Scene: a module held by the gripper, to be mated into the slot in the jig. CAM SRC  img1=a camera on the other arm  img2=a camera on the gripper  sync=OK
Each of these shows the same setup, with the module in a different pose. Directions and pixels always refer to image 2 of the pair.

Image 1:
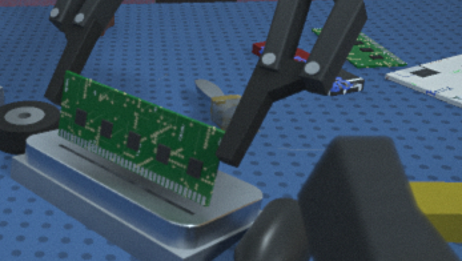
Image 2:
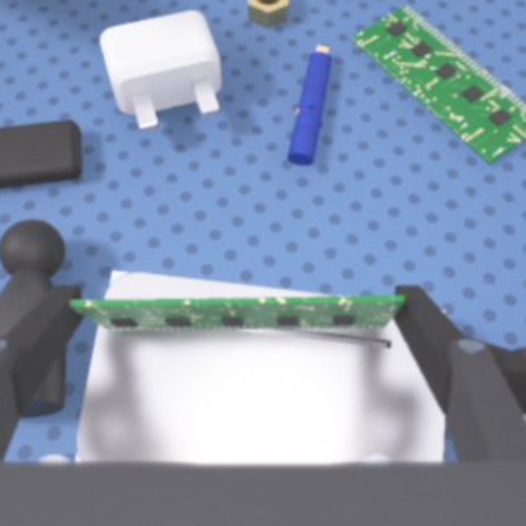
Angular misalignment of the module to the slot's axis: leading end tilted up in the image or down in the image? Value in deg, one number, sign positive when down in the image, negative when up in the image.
1.7
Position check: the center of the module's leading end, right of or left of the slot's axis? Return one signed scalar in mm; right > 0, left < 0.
-2.7
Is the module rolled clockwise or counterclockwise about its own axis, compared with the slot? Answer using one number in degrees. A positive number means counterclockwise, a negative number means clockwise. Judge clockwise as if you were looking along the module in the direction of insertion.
7.1
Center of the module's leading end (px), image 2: (245, 326)
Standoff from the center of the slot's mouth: 4.5 mm

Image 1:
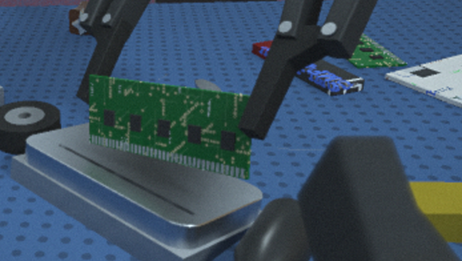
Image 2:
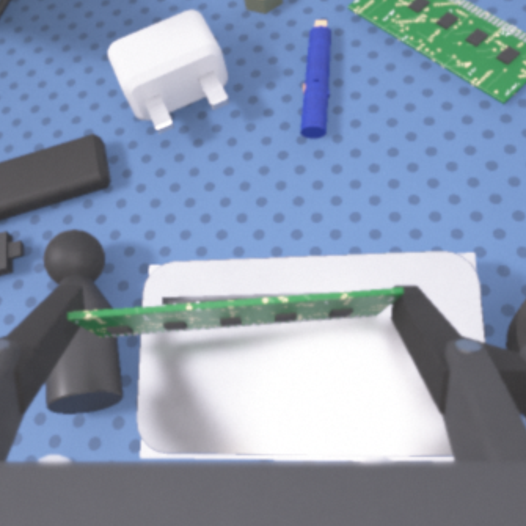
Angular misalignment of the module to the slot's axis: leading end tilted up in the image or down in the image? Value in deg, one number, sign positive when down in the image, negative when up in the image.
0.2
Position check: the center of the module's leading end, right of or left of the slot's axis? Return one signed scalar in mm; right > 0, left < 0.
-12.5
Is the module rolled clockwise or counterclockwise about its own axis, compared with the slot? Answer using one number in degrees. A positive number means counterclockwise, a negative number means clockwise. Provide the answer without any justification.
4.5
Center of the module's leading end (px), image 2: (239, 324)
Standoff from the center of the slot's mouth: 10.4 mm

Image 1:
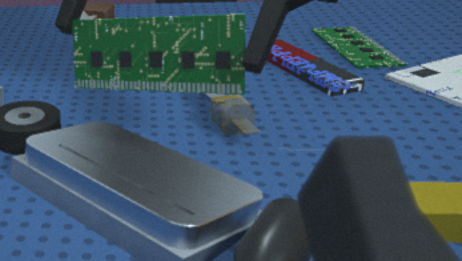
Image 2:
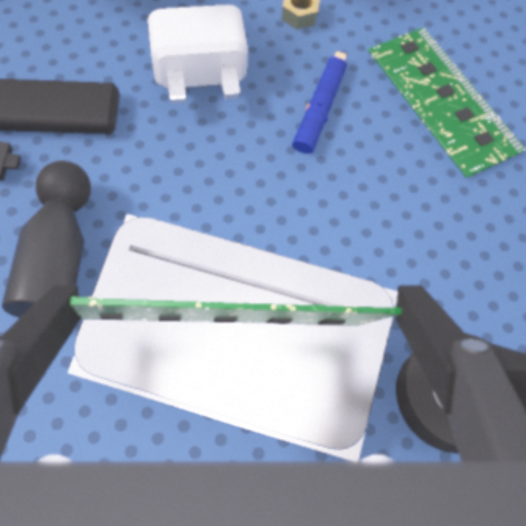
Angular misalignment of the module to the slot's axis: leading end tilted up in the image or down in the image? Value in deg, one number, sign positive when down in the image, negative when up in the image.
-2.6
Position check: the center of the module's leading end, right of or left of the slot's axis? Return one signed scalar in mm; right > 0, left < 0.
-1.5
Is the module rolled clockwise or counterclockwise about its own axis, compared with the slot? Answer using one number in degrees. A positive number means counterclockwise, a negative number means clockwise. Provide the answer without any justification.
16.6
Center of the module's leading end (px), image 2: (225, 320)
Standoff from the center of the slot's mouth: 33.5 mm

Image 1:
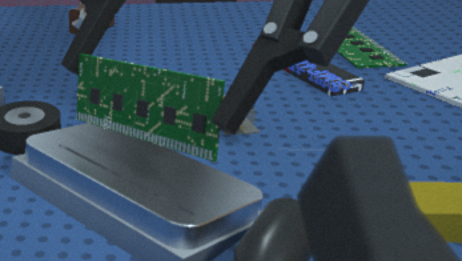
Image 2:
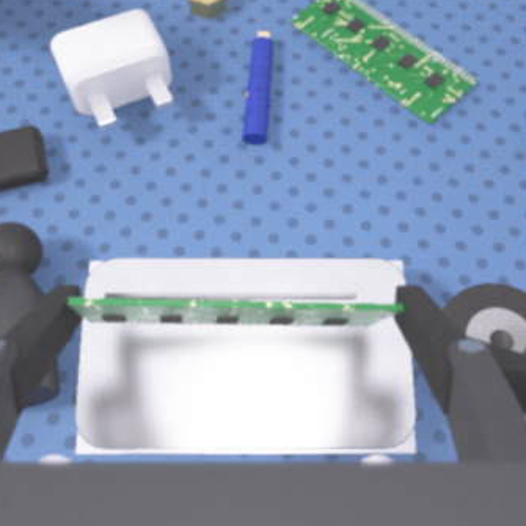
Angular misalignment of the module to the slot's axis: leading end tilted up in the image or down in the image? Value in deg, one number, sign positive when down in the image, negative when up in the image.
-1.3
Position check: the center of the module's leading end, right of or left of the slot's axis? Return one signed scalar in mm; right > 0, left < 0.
1.1
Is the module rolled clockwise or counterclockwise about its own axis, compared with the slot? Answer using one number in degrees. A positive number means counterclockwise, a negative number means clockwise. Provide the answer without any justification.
-0.1
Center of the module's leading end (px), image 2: (231, 322)
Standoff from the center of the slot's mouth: 14.6 mm
